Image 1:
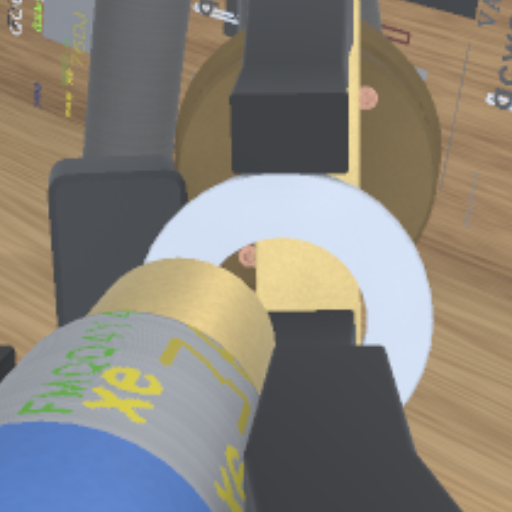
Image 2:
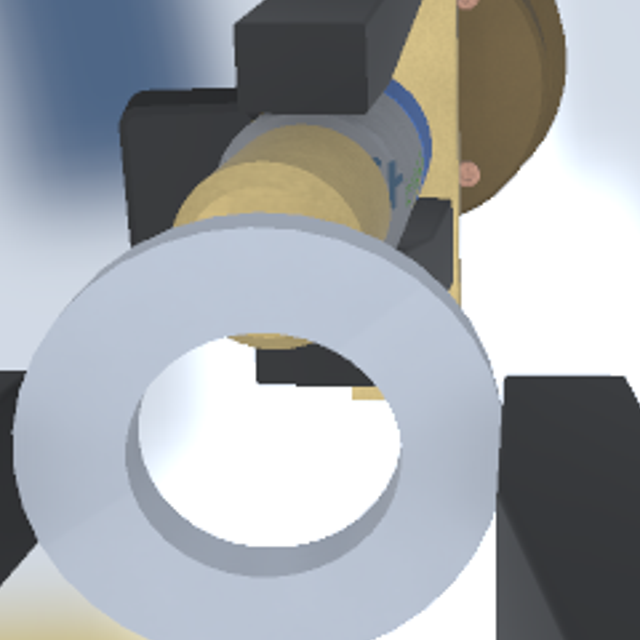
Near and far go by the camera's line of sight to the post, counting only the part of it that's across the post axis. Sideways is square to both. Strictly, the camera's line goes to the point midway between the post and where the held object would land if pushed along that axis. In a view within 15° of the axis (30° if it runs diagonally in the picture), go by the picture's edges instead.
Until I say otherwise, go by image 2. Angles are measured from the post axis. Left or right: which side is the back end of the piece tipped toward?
Right
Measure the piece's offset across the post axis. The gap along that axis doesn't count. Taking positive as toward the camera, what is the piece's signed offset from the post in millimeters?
-4.8 mm
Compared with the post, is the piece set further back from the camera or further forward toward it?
Further back
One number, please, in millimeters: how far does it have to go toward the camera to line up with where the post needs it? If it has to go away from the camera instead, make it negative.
+4.8 mm
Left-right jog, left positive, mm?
8.2 mm
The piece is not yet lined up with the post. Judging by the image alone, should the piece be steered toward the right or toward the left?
Toward the left
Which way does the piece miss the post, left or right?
right
